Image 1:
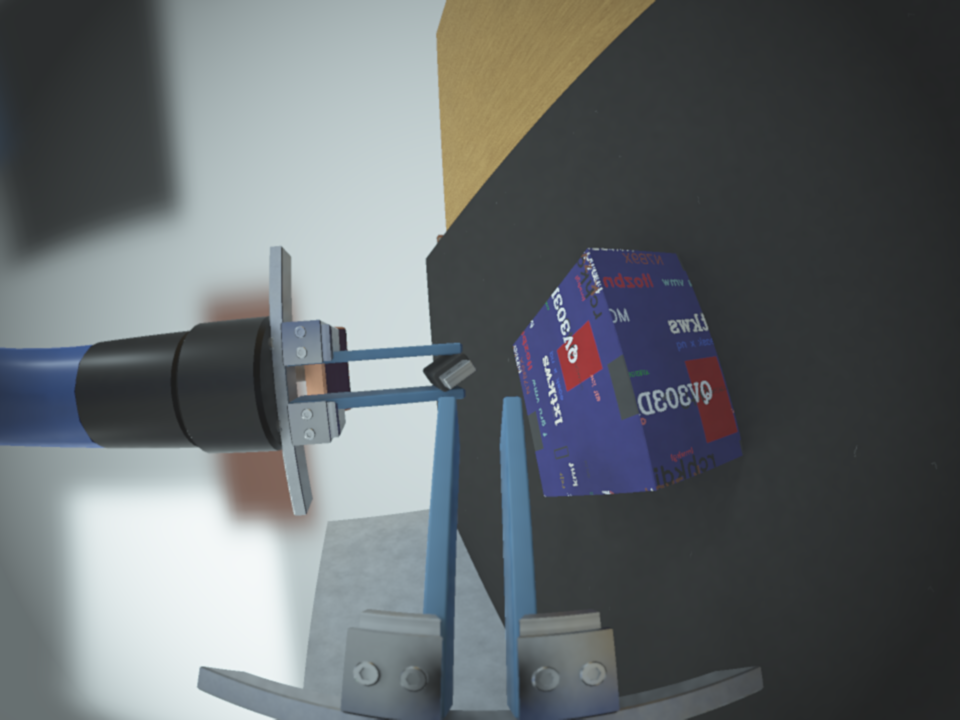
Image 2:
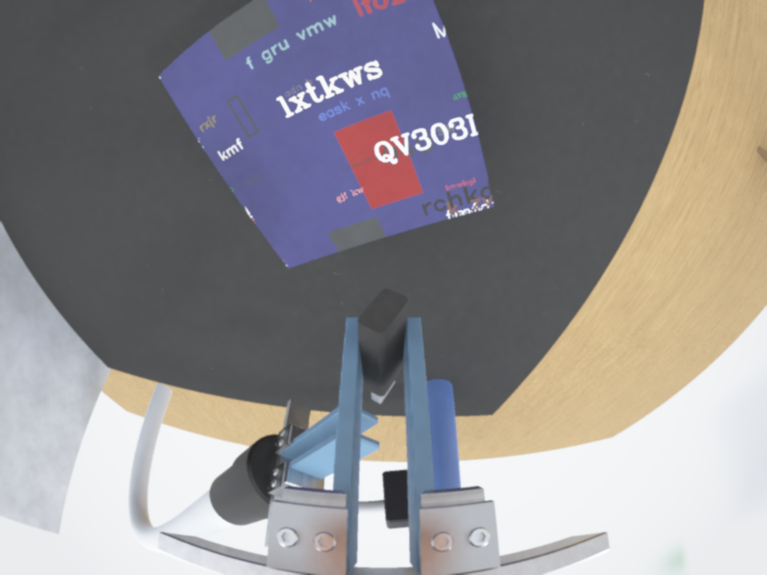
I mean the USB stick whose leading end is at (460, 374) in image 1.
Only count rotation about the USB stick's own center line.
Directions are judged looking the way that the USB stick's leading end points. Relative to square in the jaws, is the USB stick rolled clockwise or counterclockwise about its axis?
clockwise
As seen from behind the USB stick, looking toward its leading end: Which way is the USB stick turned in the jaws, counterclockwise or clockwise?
clockwise
